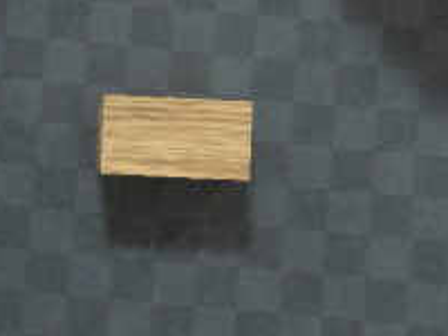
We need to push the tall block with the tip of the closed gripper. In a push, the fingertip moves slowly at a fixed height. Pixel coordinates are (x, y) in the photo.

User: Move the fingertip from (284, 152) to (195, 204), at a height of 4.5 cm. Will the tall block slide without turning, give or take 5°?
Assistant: No
